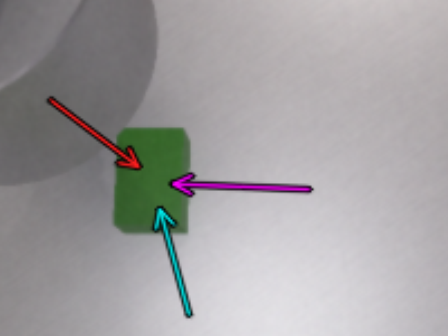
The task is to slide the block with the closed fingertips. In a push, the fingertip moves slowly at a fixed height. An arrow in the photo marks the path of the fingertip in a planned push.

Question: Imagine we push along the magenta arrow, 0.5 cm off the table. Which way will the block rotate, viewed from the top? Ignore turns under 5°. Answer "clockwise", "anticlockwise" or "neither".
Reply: neither
